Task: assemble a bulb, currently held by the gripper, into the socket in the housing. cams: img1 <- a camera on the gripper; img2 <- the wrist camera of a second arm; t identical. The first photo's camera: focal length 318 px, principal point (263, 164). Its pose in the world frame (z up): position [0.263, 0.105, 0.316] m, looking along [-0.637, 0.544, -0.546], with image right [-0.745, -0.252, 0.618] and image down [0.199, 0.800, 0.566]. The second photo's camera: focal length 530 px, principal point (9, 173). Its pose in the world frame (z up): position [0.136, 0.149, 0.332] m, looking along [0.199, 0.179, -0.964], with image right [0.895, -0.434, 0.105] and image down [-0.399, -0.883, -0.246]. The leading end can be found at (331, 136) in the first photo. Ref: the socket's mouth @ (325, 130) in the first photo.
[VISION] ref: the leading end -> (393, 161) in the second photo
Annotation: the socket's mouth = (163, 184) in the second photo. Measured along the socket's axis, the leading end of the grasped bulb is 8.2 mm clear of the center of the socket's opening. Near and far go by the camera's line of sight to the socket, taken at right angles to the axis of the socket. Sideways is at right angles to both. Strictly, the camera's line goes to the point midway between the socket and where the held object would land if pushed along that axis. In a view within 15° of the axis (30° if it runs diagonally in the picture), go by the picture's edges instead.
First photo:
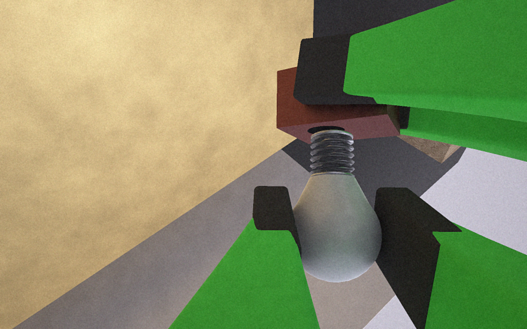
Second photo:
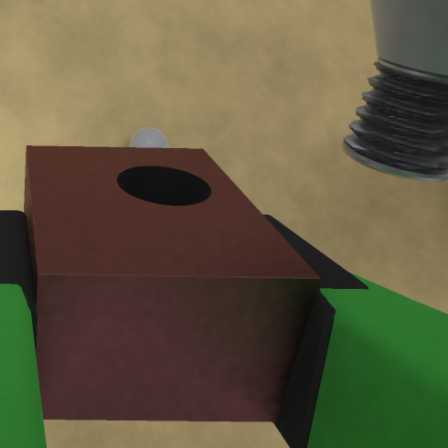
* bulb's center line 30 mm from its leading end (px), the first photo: (332, 247)
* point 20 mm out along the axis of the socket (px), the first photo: (326, 185)
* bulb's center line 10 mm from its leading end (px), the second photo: (429, 82)
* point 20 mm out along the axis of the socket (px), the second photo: (184, 45)
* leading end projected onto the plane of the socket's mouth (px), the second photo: (372, 220)
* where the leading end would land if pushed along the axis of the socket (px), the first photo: (331, 107)

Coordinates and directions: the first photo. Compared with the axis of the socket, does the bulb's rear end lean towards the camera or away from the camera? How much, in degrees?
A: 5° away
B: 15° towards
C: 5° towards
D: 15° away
C

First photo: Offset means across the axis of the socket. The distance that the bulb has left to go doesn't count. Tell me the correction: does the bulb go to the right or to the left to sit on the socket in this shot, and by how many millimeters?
To the left, 2 millimeters

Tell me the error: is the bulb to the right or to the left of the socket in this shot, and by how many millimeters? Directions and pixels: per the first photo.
To the right, 2 millimeters

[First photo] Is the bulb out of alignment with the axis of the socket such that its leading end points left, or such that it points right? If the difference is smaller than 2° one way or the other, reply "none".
none

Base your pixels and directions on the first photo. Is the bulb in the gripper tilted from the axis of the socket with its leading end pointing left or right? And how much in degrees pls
0°

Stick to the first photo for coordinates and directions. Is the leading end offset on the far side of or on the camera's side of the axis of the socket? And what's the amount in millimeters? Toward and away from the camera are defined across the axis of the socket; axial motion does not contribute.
camera's side, 26 mm

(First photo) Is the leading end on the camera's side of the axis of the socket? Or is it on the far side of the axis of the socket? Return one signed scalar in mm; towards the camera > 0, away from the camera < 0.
+26
